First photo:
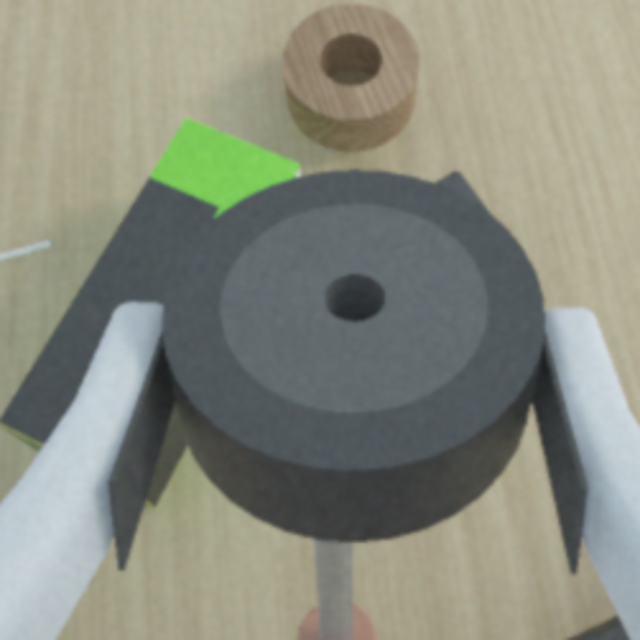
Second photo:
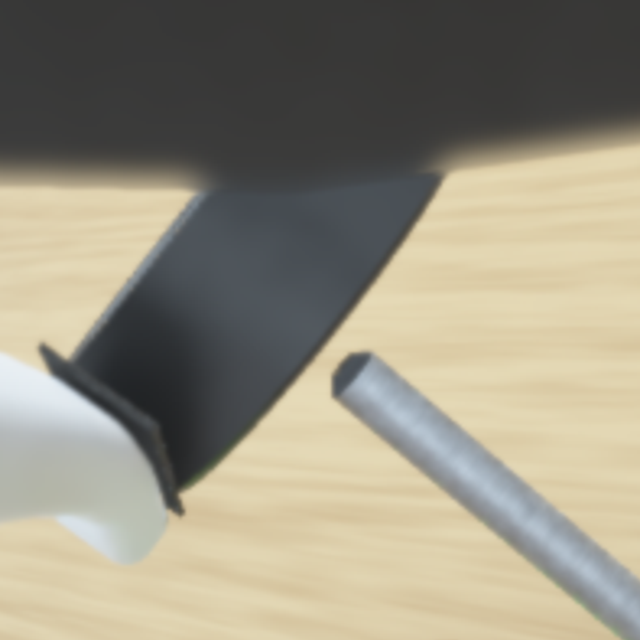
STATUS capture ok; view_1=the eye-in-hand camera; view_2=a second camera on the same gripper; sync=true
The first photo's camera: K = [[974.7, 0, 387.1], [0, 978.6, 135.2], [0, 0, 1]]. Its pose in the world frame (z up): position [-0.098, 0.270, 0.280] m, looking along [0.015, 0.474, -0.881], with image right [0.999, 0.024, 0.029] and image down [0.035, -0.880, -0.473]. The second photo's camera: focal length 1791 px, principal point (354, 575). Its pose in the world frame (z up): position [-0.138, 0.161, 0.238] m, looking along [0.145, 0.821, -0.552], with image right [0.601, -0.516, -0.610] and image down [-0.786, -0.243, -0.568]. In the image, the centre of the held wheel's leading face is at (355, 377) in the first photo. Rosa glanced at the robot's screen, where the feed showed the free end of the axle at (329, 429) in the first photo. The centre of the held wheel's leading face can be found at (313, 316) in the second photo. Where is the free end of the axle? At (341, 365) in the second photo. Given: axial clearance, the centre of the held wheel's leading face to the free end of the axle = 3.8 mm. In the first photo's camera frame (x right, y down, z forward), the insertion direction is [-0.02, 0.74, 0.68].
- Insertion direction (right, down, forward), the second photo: [0.75, 0.61, 0.25]
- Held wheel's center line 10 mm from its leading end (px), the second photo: (225, 243)
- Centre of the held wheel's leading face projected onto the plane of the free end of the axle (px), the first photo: (355, 395)
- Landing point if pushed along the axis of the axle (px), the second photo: (346, 343)

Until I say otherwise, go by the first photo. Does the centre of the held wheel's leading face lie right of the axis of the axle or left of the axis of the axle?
Right
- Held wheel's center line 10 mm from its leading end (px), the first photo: (355, 323)
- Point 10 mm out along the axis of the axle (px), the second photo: (252, 290)

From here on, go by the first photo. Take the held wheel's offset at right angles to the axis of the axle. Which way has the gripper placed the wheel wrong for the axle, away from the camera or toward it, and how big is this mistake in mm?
Away from the camera, 4 mm.

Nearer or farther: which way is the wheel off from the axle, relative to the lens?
Farther

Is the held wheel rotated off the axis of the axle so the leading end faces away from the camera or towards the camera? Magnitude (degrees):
Towards, 2.3 degrees
